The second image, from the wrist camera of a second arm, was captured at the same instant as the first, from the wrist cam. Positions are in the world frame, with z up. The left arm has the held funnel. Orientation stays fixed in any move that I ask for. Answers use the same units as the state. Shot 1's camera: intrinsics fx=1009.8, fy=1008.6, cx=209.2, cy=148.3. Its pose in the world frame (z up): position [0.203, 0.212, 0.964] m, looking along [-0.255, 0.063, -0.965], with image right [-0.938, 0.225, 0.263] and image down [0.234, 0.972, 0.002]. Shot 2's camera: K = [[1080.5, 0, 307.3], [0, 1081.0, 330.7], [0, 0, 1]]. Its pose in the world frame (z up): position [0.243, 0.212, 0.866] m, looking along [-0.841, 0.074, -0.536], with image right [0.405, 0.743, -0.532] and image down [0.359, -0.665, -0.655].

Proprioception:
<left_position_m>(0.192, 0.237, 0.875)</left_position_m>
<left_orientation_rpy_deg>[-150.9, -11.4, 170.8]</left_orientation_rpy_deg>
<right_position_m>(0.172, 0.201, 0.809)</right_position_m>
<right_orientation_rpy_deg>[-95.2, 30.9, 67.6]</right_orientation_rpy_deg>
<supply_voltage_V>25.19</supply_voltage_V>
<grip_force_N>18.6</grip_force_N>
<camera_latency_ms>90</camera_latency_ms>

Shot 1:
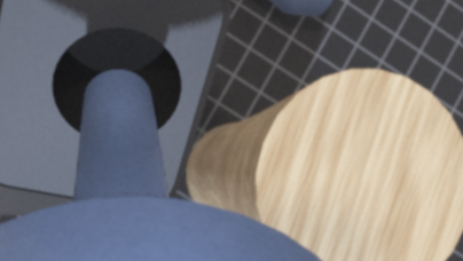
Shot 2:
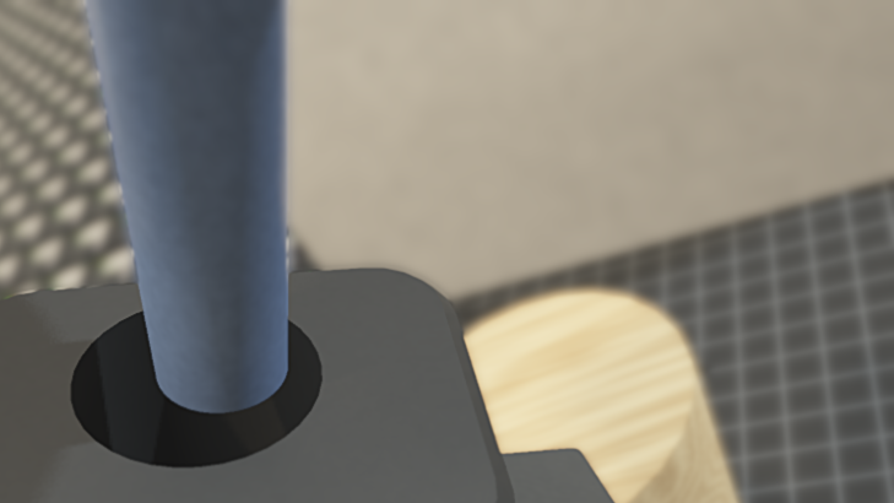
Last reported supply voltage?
25.19 V
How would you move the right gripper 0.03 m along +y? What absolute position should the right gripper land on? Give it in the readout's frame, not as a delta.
(0.172, 0.231, 0.809)
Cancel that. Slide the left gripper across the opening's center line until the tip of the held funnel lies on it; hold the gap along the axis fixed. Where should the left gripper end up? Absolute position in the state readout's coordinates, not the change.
(0.192, 0.235, 0.876)
